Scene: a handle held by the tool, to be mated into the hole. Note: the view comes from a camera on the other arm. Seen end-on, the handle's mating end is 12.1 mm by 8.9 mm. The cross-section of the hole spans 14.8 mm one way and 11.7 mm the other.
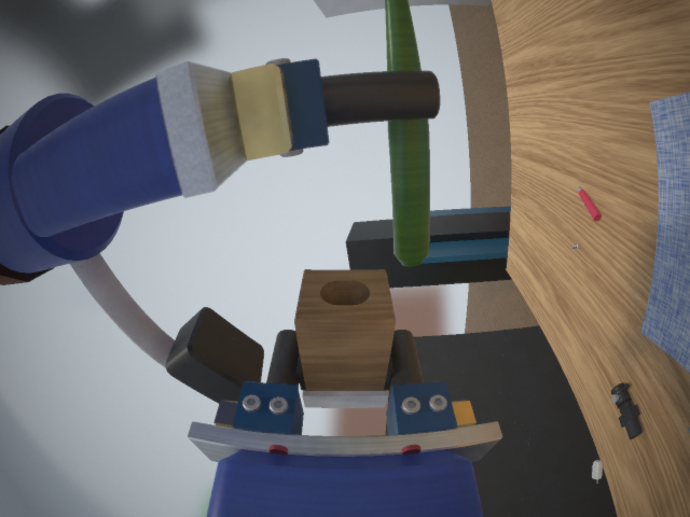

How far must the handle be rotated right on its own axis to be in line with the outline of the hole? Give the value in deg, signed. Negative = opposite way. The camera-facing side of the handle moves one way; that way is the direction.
-9
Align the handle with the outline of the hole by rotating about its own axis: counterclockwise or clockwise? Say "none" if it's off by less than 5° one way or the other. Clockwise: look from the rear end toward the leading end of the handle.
Clockwise
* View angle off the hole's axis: 50°
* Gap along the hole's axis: 0.5 mm
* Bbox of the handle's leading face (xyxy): [401, 257, 421, 266]
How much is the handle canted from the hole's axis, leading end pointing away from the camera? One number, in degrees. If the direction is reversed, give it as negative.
-1
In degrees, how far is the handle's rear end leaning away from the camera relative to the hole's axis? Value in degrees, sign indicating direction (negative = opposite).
1
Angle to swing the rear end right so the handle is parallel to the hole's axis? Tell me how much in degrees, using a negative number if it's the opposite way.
6
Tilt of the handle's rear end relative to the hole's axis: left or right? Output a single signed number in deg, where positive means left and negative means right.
6
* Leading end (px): (411, 262)
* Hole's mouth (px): (345, 292)
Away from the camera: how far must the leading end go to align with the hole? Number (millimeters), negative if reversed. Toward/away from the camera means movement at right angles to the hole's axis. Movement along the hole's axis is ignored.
-18.5
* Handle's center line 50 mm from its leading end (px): (407, 110)
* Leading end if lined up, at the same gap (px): (345, 290)
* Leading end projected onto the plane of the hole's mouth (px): (411, 263)
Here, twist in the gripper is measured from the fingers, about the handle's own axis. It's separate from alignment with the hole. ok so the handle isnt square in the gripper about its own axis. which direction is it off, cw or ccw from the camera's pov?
ccw
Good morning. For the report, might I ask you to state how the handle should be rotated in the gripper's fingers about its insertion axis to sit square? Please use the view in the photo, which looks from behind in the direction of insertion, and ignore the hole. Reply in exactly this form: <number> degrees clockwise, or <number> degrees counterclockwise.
4 degrees clockwise
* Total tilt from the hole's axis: 7°
